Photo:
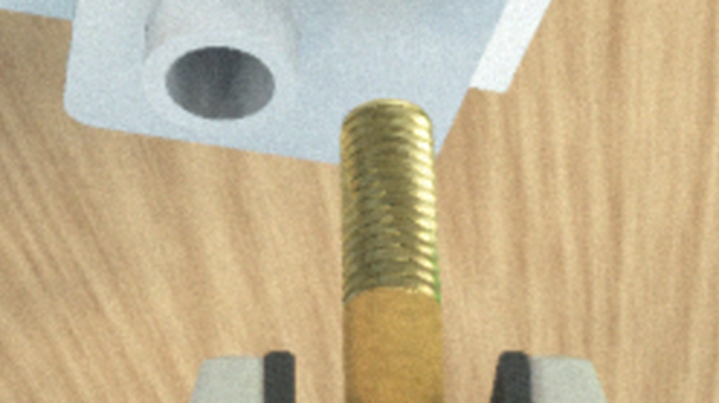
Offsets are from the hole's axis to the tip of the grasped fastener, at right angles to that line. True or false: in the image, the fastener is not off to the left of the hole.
True

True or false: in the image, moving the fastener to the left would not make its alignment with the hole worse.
True

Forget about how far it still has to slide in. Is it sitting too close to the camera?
No
